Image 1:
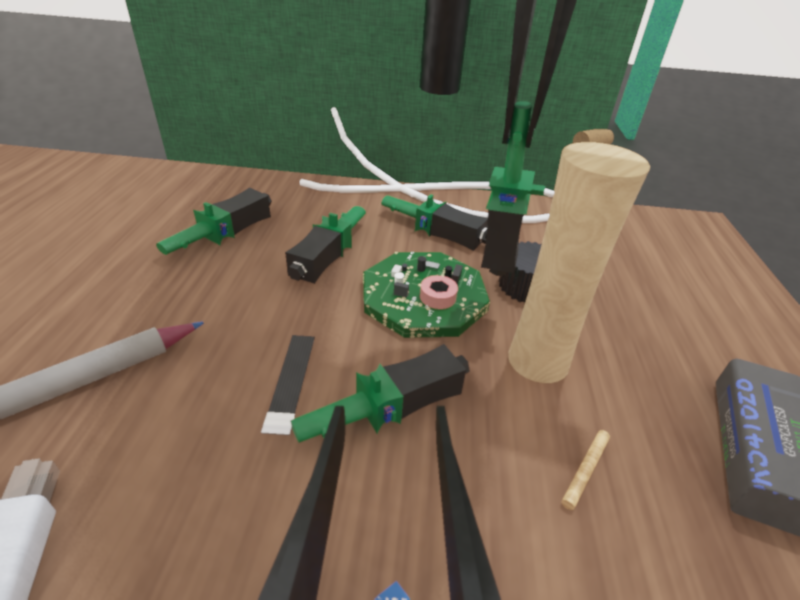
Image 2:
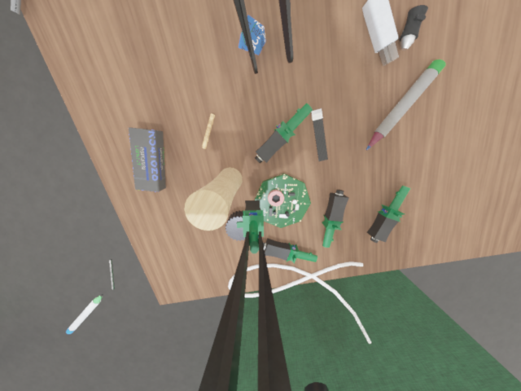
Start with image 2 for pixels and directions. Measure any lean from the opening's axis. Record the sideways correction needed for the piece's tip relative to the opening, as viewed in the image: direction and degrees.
Right, 3°

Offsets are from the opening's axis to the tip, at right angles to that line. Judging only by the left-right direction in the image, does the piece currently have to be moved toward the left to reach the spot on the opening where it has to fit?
No
